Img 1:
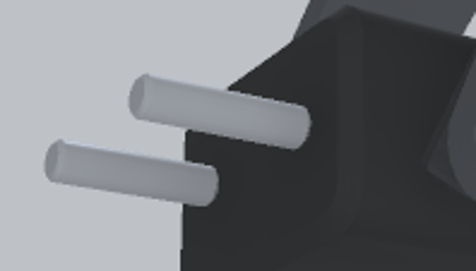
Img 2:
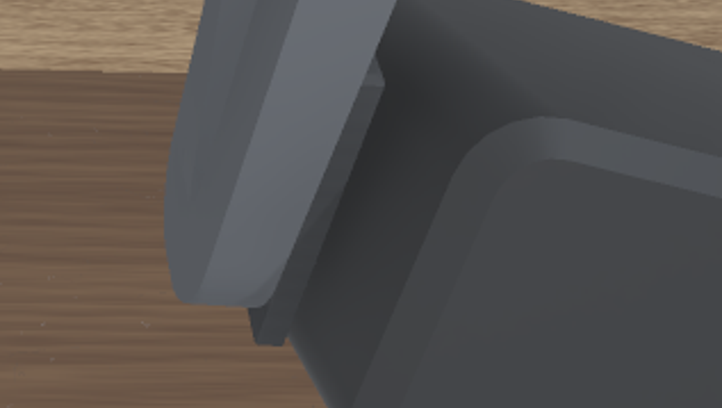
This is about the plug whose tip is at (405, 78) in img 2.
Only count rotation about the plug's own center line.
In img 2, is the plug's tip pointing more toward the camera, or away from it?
away
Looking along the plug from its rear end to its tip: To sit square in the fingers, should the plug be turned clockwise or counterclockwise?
counterclockwise
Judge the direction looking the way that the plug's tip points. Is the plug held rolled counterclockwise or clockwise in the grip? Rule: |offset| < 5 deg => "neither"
clockwise
